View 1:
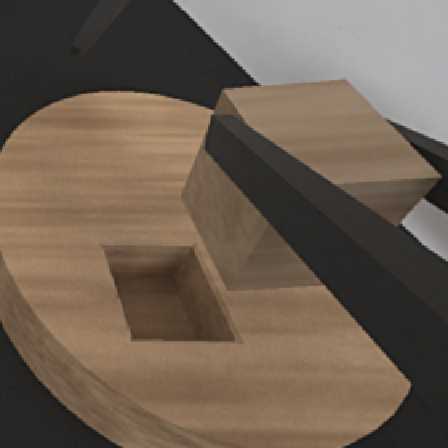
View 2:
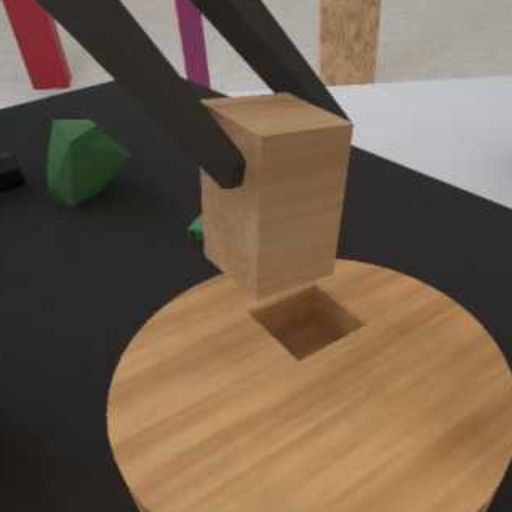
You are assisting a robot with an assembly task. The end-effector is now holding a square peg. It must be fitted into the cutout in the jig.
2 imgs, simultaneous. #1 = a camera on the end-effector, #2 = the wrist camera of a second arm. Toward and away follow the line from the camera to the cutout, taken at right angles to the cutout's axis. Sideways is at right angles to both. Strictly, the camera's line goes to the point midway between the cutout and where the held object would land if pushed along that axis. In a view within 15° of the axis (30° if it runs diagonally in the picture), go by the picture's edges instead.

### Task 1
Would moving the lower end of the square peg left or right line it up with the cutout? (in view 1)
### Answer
left
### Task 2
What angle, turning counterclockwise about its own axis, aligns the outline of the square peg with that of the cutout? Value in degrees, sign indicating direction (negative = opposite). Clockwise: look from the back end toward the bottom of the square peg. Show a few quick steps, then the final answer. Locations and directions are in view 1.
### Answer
Across its bottom, its midline runs from (229, 193) to (285, 287)
Matched to the cutout, that would run from (230, 193) to (284, 288)
So it's rolled about 1° counterclockwise
So: -1
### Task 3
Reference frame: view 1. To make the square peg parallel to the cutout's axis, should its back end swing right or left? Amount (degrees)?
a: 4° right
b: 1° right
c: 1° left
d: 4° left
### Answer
a
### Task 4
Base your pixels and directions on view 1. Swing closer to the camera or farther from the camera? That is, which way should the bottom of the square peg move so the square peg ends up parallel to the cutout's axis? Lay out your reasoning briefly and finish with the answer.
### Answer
If it were straight, the square peg would be seen about 44° from end-on
It's seen about 39° from end-on
Its back end leans 44 - 39 = 5° closer to the camera, so its bottom points farther from the camera
So: closer
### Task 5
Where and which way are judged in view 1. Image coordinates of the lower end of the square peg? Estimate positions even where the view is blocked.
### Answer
(255, 236)
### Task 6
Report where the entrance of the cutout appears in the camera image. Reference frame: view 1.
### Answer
(165, 288)
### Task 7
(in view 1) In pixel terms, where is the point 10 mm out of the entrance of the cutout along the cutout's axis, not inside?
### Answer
(180, 265)
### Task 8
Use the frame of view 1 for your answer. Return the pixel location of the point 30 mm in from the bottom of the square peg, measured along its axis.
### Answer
(313, 140)
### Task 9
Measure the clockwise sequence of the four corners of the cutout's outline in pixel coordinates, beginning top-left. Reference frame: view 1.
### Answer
(102, 243), (193, 244), (238, 339), (133, 338)
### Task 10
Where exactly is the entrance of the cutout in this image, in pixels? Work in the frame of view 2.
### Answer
(307, 317)
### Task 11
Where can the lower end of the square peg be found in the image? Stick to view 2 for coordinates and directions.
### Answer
(269, 264)
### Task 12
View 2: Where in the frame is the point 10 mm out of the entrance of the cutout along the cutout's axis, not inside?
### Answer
(307, 287)
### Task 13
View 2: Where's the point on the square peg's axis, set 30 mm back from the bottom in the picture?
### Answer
(274, 128)
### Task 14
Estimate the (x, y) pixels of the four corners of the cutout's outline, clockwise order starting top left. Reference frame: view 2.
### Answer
(250, 312), (315, 282), (365, 322), (299, 358)
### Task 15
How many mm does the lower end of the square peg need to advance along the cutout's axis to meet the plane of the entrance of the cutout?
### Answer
21.7 mm
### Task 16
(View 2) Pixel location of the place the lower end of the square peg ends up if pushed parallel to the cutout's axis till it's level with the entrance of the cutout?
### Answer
(273, 334)
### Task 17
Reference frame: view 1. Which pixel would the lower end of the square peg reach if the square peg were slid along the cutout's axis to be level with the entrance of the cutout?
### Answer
(214, 289)
